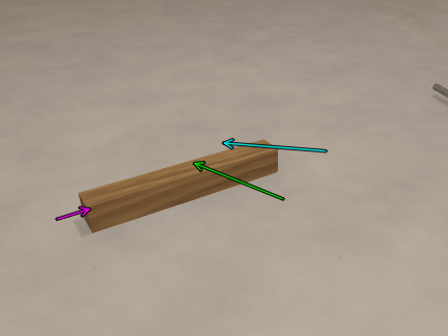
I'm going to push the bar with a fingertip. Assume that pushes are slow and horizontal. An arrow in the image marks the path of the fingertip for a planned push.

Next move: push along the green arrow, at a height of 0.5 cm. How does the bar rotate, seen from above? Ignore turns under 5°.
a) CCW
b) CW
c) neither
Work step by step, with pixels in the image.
The push goes from (283, 198) to (194, 163).
In the image, it goes mostly left.
The center of mass is at (186, 181). Projected to the push's height, it's at (187, 187).
The push's line passes above the center of mass.
Pushing left, above the center of mass, turns it counterclockwise.
Answer: a
